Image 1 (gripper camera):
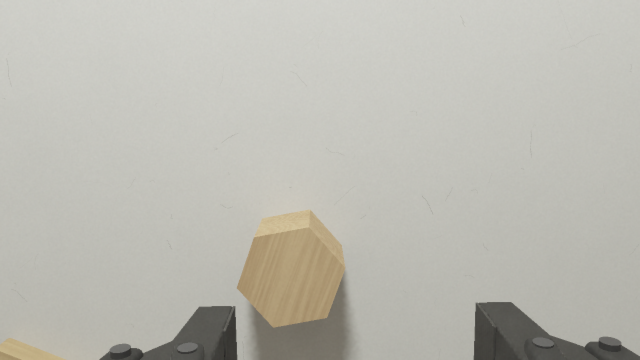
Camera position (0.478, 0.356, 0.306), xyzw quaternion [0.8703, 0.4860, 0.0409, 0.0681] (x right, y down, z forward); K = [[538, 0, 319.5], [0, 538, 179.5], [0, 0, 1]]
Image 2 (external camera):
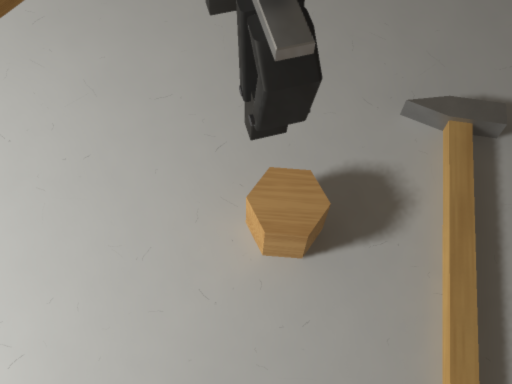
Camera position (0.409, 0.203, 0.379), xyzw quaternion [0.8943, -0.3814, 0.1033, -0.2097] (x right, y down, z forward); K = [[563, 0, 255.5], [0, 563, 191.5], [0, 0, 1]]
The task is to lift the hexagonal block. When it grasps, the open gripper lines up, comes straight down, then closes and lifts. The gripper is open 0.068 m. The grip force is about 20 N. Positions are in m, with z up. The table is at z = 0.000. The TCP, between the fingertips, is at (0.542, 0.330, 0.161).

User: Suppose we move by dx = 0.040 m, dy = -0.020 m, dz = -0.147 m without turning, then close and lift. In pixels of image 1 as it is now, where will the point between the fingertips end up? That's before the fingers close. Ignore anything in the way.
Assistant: (343, 293)

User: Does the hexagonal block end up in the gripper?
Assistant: No

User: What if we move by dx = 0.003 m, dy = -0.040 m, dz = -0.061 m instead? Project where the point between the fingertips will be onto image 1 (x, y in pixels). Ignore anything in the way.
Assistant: (263, 322)
